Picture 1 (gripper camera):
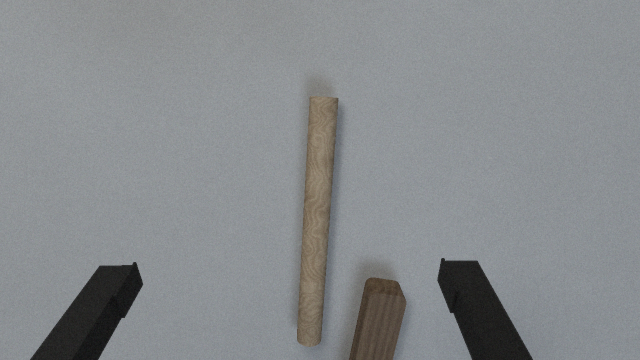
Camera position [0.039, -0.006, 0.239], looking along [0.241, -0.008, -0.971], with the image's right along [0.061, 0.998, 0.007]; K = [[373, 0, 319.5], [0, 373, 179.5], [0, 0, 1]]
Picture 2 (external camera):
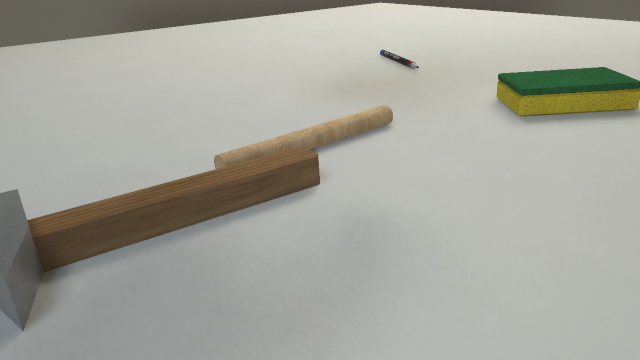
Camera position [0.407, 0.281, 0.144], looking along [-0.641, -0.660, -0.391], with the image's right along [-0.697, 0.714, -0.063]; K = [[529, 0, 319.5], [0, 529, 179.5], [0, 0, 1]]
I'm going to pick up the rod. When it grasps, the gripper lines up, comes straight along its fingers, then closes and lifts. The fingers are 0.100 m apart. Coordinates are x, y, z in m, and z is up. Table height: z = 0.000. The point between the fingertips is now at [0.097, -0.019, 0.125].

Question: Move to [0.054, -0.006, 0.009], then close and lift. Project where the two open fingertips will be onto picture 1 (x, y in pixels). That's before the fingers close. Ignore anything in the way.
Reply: [237, 113] and [402, 111]

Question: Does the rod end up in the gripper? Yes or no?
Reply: Yes

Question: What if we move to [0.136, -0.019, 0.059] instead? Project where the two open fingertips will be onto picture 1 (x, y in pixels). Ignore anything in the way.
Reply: [210, 279] and [398, 276]

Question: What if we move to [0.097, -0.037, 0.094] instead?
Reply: [132, 240] and [373, 236]

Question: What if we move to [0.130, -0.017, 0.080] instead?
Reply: [199, 290] and [411, 287]

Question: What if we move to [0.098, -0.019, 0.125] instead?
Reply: [139, 275] and [439, 270]

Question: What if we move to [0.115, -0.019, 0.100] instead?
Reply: [175, 282] and [419, 278]

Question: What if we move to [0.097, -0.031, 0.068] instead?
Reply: [169, 216] and [376, 214]

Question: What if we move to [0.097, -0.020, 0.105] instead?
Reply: [162, 248] and [420, 244]

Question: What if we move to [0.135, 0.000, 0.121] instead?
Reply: [215, 358] and [486, 354]
